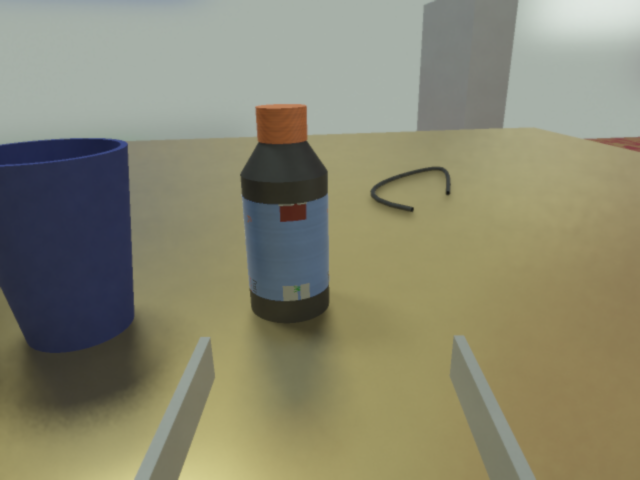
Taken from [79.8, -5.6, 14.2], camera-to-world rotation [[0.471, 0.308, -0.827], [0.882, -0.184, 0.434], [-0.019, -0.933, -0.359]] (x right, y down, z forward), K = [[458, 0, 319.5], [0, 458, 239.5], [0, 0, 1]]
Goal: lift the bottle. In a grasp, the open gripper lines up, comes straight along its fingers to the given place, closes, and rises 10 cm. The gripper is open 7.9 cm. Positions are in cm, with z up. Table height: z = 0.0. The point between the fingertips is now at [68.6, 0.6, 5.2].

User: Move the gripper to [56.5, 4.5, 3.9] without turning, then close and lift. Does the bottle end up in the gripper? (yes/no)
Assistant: yes
